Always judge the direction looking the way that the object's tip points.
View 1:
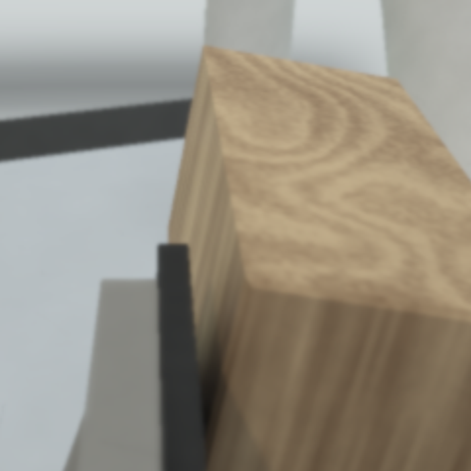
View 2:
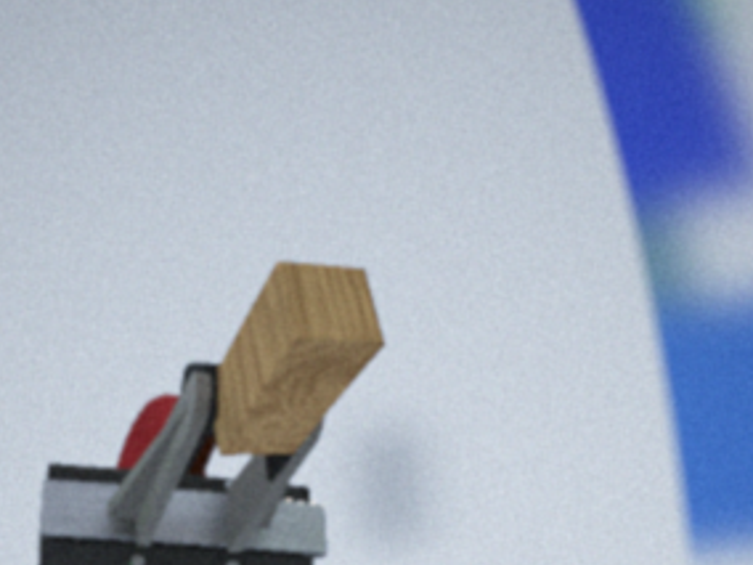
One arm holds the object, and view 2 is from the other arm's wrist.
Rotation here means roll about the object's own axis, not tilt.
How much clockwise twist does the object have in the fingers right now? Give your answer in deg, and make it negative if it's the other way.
10
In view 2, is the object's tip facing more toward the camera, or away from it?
Toward
